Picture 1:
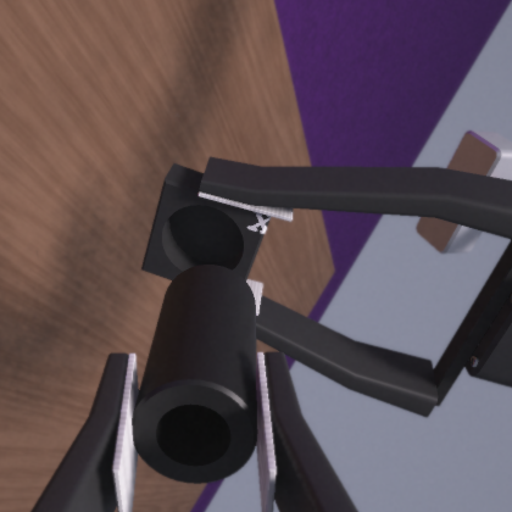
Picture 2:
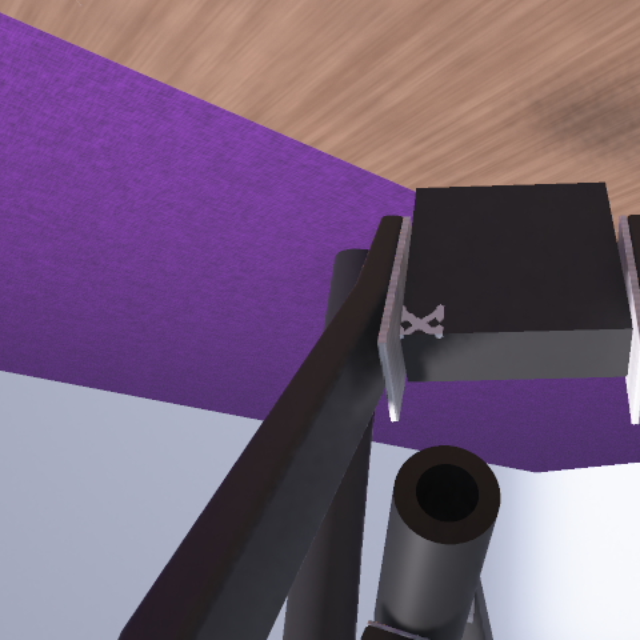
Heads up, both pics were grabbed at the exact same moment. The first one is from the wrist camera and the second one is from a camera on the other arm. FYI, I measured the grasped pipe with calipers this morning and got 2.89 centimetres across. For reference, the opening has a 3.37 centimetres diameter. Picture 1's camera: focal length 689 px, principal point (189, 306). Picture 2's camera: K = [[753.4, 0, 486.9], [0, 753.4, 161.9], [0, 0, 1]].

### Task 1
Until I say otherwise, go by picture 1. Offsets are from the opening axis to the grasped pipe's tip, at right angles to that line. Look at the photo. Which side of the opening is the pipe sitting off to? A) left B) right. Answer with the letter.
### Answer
B
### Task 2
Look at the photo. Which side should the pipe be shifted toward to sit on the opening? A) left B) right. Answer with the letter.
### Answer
A
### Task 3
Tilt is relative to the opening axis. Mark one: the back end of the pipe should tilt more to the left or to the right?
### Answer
left
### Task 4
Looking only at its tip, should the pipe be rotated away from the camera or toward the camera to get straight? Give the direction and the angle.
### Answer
Toward the camera, 12°
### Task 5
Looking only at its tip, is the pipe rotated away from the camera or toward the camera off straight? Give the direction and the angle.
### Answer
Away from the camera, 12°
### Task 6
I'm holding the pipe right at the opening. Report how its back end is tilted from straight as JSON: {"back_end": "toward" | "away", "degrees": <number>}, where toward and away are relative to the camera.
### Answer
{"back_end": "toward", "degrees": 12}
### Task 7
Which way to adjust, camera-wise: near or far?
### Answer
Far.
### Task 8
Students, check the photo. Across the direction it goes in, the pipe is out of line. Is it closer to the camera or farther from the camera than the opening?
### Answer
Closer
